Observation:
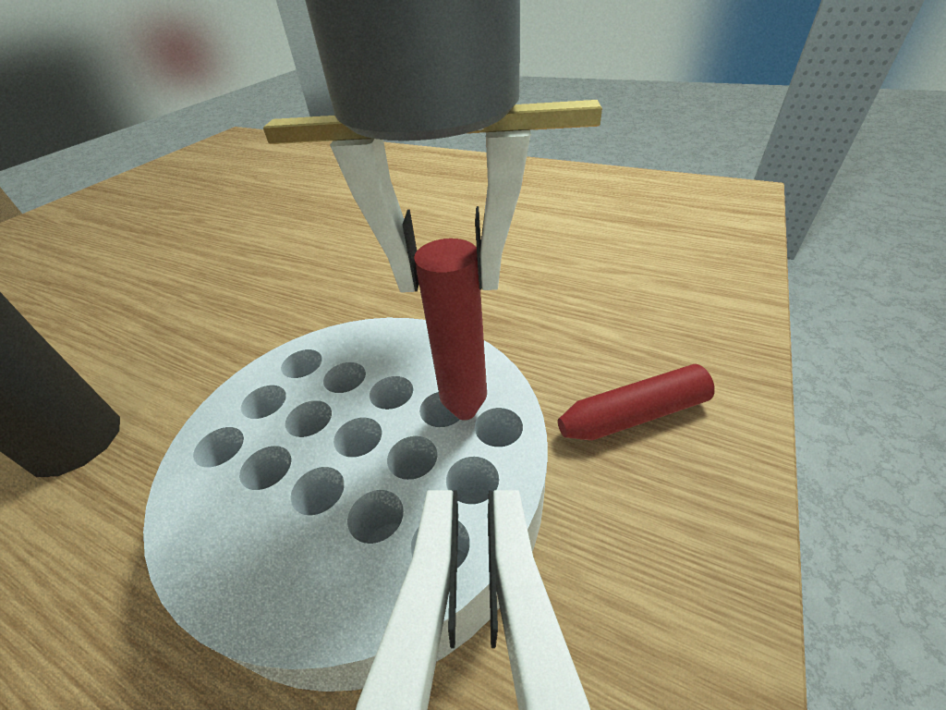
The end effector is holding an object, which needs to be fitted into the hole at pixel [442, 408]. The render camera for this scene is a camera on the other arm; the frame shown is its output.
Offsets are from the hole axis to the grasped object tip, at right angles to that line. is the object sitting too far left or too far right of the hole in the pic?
too far right

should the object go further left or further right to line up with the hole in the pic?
further left

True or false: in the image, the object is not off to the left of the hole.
True

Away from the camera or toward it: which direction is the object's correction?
Away from the camera.
